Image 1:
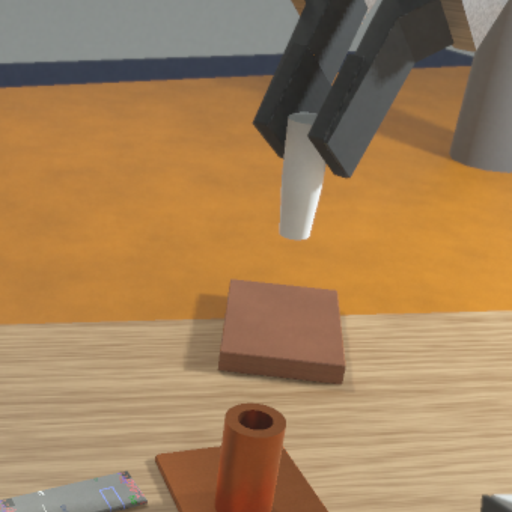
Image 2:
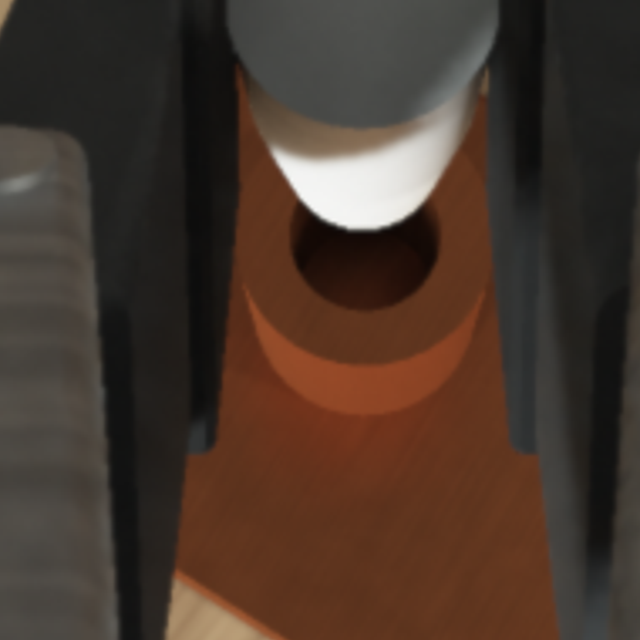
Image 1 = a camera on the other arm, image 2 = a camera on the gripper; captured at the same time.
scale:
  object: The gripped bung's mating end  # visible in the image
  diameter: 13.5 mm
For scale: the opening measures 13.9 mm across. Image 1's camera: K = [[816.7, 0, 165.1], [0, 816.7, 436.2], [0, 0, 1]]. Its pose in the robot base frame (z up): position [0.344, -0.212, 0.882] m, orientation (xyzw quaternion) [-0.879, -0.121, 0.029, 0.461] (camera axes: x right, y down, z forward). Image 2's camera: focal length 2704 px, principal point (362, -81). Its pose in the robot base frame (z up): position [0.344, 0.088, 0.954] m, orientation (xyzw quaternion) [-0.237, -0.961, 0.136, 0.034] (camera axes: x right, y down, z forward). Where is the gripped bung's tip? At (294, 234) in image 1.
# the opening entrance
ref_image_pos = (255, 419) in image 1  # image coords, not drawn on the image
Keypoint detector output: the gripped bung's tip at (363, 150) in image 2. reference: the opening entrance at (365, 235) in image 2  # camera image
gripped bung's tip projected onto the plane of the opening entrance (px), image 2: (363, 308)
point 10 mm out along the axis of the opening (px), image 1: (258, 397)
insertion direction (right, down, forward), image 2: [0.00, 0.28, 0.96]
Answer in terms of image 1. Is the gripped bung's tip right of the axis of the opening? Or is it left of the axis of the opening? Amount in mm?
right, 4 mm
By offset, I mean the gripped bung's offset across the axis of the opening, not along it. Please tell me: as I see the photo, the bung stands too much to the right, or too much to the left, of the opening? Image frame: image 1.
Too much to the right
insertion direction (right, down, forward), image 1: [-0.06, 0.82, 0.57]
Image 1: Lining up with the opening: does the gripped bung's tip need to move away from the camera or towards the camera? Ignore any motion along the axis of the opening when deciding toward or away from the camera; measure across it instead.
towards
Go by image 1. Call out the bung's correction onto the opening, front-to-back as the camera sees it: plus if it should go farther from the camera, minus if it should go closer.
-6 mm
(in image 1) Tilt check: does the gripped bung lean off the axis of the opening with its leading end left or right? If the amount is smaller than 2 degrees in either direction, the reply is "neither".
neither
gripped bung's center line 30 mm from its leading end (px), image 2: (363, 32)
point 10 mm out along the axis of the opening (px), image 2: (365, 216)
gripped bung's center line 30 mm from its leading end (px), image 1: (307, 144)
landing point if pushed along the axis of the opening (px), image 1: (266, 413)
